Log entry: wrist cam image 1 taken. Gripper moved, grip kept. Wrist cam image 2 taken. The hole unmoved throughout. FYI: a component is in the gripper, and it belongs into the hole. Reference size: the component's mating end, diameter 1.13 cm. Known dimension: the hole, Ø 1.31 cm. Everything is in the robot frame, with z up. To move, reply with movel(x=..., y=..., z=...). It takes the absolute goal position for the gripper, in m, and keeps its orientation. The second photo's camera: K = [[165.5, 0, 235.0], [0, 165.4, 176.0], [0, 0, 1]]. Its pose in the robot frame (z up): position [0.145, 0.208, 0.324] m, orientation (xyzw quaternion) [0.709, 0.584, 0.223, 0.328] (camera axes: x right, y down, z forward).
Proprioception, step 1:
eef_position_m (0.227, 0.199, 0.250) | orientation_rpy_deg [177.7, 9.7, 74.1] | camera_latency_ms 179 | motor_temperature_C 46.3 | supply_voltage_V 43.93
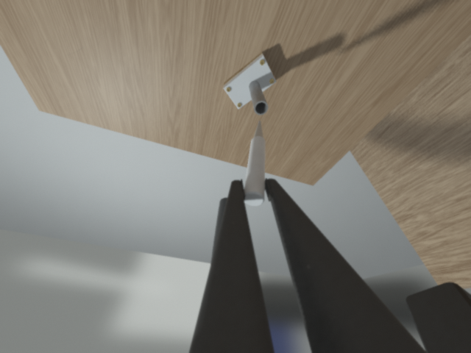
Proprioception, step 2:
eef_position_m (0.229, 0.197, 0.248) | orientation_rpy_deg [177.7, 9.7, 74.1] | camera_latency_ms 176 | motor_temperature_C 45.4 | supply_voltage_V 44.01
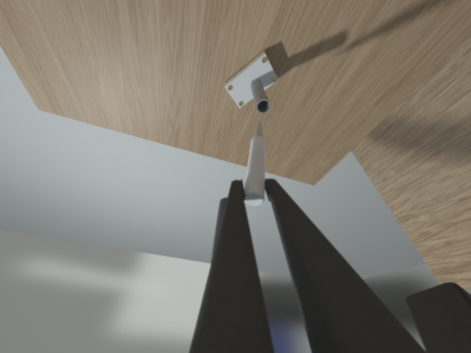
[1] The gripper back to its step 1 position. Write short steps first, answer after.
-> Now at (0.229, 0.197, 0.248)
Move by (-0.002, 0.002, 0.002)
x: 0.229 - 0.002 = 0.227
y: 0.197 + 0.002 = 0.199
z: 0.248 + 0.002 = 0.250
Answer: movel(x=0.227, y=0.199, z=0.250)

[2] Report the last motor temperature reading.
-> 45.4 C
